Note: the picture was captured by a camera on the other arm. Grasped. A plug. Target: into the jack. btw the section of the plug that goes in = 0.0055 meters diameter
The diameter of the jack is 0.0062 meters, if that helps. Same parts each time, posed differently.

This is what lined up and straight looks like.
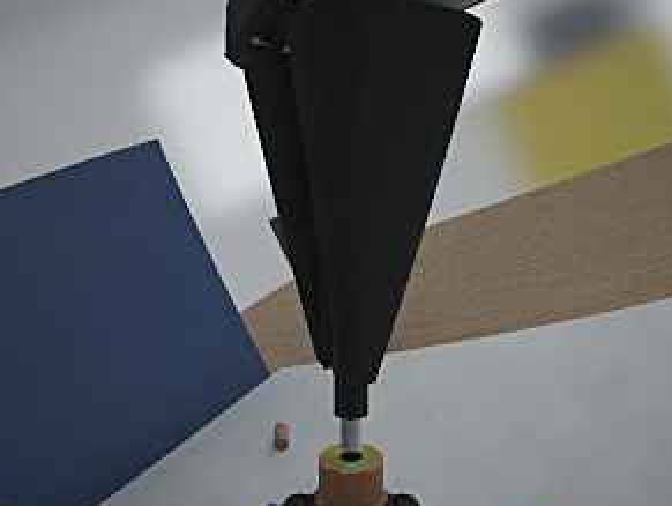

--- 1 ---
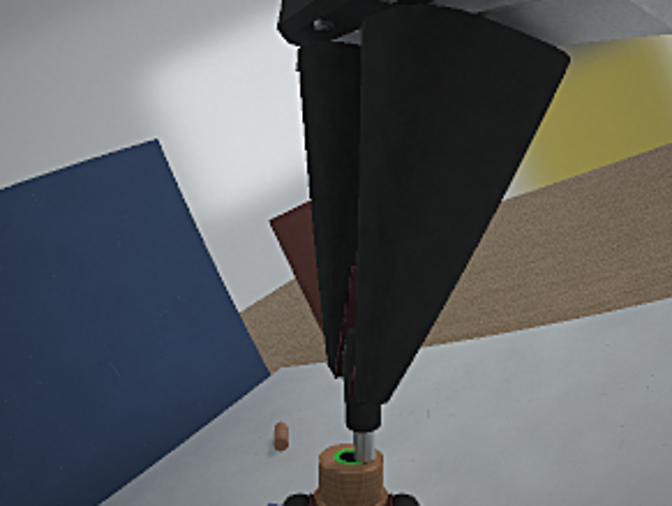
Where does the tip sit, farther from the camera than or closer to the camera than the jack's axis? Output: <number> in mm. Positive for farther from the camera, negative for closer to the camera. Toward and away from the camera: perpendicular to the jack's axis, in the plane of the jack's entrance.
-1.8

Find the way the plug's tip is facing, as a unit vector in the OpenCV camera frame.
[0.04, 0.98, 0.18]

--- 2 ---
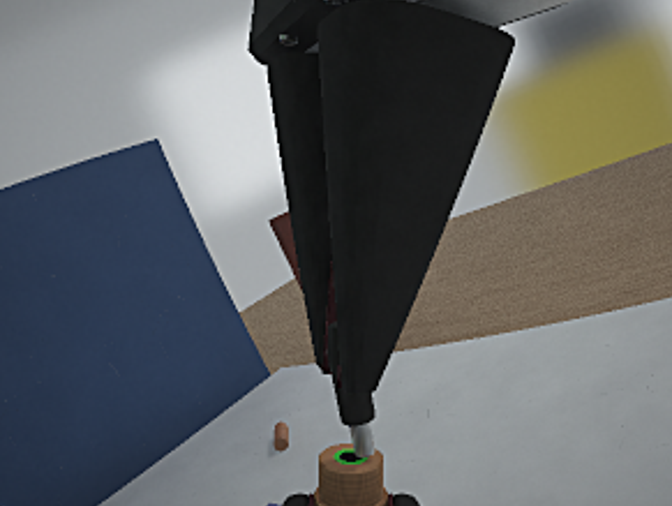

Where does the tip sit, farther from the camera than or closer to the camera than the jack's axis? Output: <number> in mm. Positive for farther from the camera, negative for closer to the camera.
-1.2

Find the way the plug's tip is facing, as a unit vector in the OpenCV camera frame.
[0.18, 0.98, 0.08]
